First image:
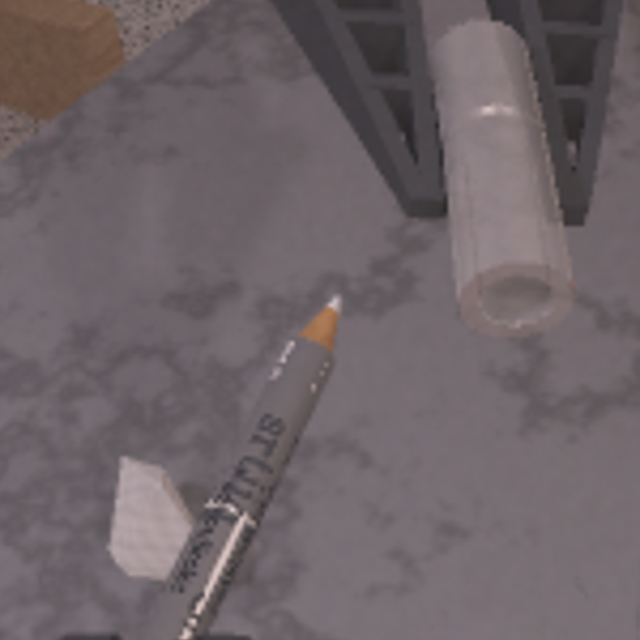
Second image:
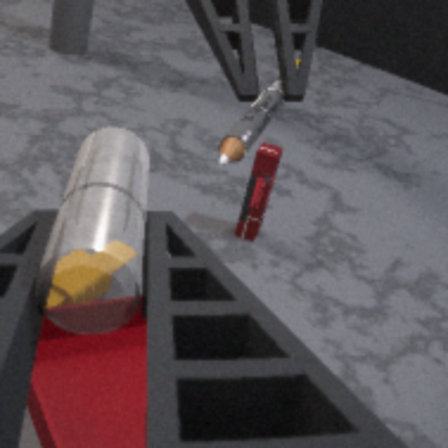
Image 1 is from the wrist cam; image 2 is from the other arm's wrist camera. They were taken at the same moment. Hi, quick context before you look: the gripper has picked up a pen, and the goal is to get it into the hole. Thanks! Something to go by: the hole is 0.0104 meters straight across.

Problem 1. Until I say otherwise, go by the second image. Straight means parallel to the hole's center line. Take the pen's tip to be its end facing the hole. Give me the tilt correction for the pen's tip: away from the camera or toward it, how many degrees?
Away from the camera, 2°
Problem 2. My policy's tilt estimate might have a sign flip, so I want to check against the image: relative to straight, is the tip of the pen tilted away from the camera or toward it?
The tip is tilted toward the camera.
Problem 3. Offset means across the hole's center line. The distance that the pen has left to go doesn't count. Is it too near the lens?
No
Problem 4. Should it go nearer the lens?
Yes
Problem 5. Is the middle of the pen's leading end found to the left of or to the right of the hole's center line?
Right
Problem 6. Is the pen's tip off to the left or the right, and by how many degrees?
The left, 21°
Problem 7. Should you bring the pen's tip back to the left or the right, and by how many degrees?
The right, 21°
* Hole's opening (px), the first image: (516, 301)
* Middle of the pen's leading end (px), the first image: (337, 298)
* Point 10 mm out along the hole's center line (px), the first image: (523, 358)
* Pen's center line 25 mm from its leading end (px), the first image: (269, 439)
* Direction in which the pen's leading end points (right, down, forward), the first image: [0.40, -0.79, 0.46]
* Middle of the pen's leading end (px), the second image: (221, 163)
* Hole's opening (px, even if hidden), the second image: (113, 160)
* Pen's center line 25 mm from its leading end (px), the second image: (246, 131)
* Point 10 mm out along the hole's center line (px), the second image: (116, 144)
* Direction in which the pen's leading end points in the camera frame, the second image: [-0.40, 0.26, -0.88]
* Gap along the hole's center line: 0.6 mm
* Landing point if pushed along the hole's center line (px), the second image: (221, 164)
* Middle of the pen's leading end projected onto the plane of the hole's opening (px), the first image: (337, 295)
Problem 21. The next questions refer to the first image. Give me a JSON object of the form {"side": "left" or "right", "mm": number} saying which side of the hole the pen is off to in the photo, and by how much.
{"side": "left", "mm": 24.9}
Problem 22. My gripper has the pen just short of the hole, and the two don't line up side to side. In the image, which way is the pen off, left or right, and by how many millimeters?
Left, 24.9 mm
